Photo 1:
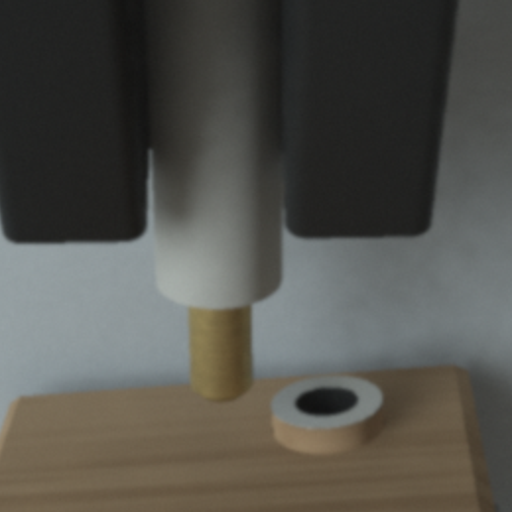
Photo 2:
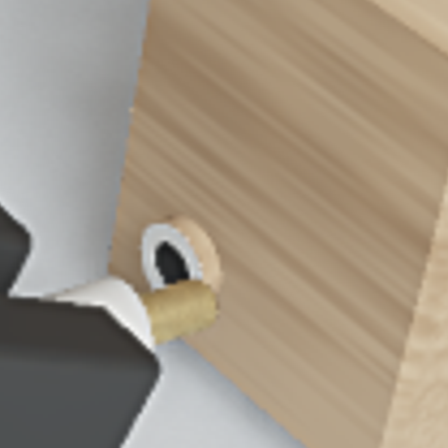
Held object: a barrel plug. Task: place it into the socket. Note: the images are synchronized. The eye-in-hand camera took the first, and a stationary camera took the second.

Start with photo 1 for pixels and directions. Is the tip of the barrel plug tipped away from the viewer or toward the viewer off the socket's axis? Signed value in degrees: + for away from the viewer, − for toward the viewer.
4

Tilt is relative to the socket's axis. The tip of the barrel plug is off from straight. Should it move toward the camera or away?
toward

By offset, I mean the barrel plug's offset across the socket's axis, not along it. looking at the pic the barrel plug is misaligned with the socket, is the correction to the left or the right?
to the right

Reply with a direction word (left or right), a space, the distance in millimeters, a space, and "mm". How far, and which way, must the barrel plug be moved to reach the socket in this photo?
right 9.2 mm

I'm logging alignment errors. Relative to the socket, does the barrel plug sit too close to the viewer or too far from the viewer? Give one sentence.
It sits too close to the viewer.

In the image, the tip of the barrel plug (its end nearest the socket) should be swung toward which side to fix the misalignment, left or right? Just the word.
right

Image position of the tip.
[221, 391]

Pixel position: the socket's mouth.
[326, 401]

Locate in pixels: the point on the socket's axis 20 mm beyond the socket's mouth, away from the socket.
[308, 194]

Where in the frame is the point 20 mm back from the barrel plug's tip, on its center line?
[216, 181]

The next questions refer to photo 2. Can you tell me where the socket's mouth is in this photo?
[171, 267]

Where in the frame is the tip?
[206, 301]

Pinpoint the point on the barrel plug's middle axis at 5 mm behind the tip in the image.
[168, 313]

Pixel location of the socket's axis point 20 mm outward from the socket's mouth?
[26, 331]

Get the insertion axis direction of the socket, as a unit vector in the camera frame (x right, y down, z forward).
[0.79, -0.30, 0.54]

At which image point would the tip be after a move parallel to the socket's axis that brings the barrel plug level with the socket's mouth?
[231, 290]

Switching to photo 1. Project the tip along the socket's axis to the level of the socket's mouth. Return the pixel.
[226, 426]
